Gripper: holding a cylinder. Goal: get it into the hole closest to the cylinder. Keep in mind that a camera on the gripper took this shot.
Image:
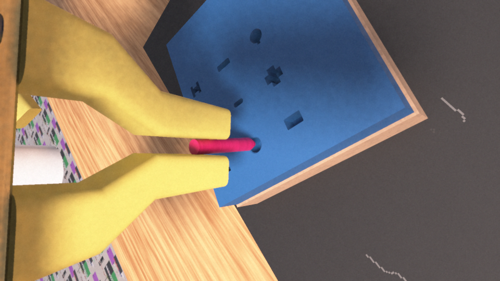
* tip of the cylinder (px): [253, 143]
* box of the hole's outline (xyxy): [248, 137, 260, 152]
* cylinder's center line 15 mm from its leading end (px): [225, 145]
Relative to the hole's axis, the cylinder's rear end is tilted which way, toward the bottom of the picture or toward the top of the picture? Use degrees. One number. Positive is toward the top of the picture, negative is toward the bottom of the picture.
-4.2
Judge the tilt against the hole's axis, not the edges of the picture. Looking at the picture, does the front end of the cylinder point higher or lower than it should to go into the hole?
higher
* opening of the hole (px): [254, 145]
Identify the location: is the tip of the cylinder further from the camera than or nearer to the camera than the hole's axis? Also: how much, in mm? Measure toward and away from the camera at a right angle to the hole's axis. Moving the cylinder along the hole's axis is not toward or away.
further, 1 mm
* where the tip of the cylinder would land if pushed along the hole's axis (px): [253, 143]
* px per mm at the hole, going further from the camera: 2.1
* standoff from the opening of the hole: 0 mm
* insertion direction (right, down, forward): [0.62, 0.04, 0.78]
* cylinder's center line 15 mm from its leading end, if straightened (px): [226, 142]
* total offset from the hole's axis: 1 mm
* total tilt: 4.4°
